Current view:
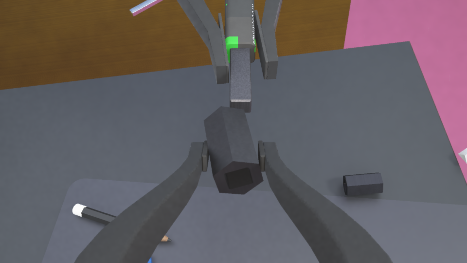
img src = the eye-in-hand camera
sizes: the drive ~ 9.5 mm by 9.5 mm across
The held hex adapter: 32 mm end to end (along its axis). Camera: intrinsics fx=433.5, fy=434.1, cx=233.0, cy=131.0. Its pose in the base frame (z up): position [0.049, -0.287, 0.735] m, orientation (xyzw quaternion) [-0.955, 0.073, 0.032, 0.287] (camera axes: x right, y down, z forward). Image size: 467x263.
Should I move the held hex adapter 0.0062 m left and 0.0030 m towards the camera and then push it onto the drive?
Not yet. That move goes the wrong way. Swing the held hex adapter's rear end 9° left and 14° away from the camera, pivoting on its leading end. Twist it 11° clockwise, as seen from its rear end. Shift the held hex adapter 0.0062 m right and 0.0030 m towards the camera. Then slide it straight on.

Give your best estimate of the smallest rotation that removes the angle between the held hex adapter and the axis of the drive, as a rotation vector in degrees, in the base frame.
[13, -2, -11]

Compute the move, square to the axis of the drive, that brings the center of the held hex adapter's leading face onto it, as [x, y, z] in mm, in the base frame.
[6.4, -0.8, 2.3]

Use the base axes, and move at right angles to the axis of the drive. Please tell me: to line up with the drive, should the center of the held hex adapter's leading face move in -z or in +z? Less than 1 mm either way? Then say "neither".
+z

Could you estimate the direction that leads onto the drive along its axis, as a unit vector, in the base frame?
[0.12, 0.99, 0.00]

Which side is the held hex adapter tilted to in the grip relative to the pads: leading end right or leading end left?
Left
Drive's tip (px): [240, 107]
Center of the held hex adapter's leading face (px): [226, 123]
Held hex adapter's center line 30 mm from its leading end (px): [237, 174]
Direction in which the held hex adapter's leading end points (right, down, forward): [-0.16, -0.67, 0.72]
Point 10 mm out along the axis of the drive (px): [240, 126]
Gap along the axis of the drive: 0.0063 m
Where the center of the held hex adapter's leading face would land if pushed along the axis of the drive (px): [226, 111]
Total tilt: 17°
